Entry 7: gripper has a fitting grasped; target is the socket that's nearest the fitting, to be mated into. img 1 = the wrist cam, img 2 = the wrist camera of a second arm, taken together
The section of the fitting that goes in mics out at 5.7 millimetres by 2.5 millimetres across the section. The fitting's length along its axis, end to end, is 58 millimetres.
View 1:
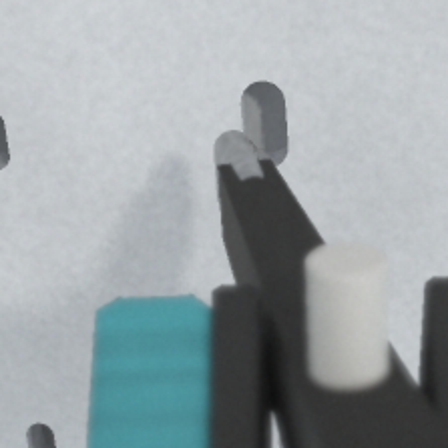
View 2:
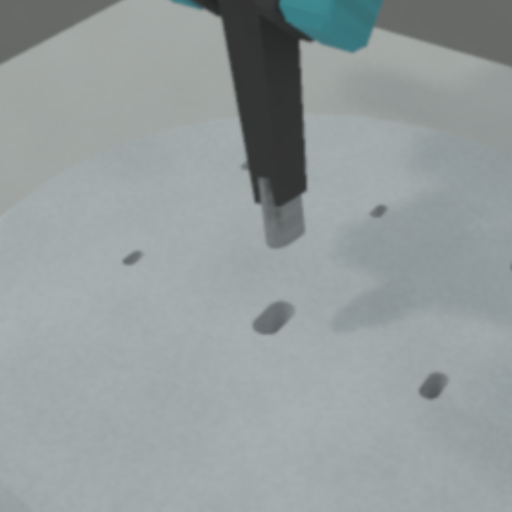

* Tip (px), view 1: (233, 169)
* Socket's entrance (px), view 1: (264, 125)
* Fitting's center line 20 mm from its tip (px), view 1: (297, 316)
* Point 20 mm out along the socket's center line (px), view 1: (242, 206)
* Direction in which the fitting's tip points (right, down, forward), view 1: [-0.20, -0.53, 0.83]
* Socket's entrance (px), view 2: (274, 317)
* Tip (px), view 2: (286, 239)
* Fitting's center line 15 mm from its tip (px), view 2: (270, 100)
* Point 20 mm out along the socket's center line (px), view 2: (277, 169)
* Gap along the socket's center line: 11.7 mm
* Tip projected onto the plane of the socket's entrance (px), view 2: (283, 321)
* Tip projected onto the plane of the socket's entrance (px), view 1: (247, 126)
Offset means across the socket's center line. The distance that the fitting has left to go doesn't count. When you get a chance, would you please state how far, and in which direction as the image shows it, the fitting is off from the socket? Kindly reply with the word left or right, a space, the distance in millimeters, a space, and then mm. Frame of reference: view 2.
right 1.1 mm
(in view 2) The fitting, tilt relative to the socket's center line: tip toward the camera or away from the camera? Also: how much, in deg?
Toward, 15°
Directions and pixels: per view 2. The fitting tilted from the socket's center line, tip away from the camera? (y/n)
No
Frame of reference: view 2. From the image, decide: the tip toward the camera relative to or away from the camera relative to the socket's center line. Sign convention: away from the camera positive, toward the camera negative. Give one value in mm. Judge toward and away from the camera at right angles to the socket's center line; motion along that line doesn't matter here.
-0.7
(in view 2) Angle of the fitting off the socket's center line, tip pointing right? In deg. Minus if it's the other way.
8
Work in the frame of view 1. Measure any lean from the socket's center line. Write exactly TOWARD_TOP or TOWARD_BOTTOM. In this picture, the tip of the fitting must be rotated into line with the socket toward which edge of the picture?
TOWARD_BOTTOM
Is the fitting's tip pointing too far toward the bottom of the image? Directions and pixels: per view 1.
No
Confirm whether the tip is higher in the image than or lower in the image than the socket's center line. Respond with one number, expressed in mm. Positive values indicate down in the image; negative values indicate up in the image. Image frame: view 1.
0.1
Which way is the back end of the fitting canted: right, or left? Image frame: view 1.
It's canted right.
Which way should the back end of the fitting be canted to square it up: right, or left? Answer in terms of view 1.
It should be canted left.
